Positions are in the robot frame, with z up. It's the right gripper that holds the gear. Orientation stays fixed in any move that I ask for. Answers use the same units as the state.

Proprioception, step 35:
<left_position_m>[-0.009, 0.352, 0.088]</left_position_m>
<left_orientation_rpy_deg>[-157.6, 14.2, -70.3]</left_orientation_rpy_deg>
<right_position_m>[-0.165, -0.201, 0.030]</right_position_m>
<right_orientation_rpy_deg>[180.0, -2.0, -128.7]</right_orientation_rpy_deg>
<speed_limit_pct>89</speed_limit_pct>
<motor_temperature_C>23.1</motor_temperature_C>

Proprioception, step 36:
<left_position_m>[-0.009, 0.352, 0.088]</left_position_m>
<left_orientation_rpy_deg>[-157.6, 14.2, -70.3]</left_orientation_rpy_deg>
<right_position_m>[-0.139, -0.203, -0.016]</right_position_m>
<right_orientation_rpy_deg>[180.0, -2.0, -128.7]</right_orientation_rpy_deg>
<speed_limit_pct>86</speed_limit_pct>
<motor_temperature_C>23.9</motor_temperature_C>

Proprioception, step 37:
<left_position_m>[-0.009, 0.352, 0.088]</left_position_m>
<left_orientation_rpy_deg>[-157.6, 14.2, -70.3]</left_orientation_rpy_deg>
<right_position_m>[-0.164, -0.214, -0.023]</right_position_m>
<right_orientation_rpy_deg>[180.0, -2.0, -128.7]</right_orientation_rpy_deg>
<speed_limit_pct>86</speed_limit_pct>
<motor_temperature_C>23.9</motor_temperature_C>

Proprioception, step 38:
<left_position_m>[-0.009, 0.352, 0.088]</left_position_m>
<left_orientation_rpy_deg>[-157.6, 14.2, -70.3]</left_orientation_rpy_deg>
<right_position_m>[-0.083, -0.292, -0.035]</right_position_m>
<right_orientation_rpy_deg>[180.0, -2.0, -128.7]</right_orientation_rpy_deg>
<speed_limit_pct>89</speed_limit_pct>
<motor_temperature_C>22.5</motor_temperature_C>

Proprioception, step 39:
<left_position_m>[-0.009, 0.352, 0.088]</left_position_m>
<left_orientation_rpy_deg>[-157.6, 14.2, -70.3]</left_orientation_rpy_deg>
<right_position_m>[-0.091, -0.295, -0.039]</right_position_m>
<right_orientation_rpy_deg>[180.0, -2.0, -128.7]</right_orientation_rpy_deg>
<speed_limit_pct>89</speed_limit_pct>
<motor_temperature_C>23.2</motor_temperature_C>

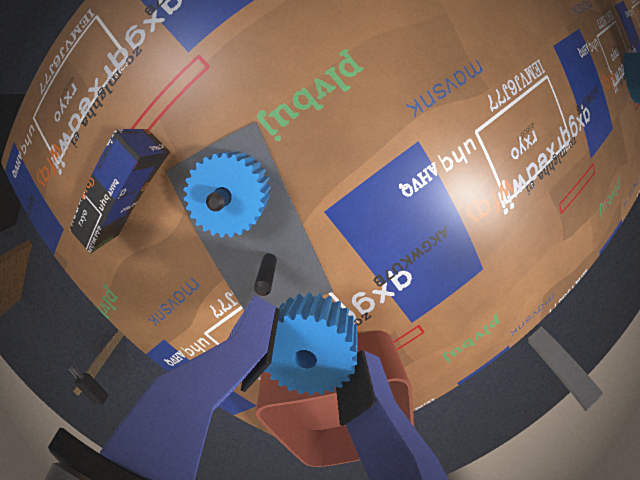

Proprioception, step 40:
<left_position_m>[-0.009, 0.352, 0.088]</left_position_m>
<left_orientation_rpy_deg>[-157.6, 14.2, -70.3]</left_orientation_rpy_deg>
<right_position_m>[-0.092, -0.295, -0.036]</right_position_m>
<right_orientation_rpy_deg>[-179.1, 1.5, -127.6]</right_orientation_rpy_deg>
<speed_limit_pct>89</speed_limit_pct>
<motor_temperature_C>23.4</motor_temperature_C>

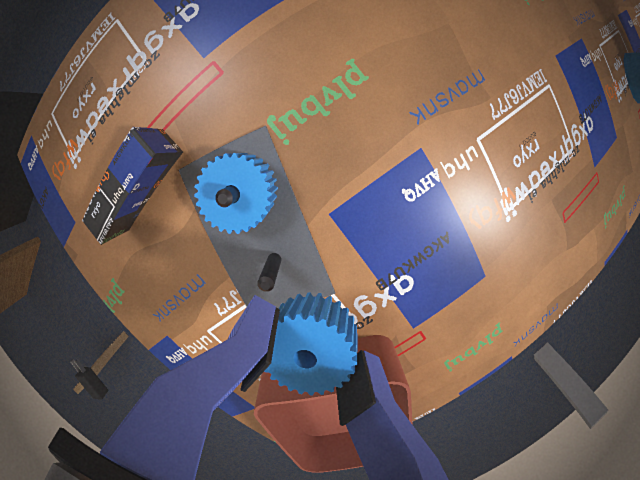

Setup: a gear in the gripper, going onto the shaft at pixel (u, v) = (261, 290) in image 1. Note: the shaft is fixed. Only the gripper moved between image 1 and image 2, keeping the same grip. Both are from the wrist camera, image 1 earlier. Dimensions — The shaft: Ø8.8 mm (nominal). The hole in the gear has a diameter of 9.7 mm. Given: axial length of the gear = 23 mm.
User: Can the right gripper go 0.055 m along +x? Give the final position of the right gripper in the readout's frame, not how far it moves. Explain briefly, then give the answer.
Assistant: Now at [-0.092, -0.295, -0.036]
Move by [0.055, 0.000, 0.000]
x: -0.092 + 0.055 = -0.037
y: -0.295 + 0.000 = -0.295
z: -0.036 + 0.000 = -0.036
Answer: [-0.037, -0.295, -0.036]
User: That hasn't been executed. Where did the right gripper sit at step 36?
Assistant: [-0.139, -0.203, -0.016]
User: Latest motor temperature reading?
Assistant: 23.4 C
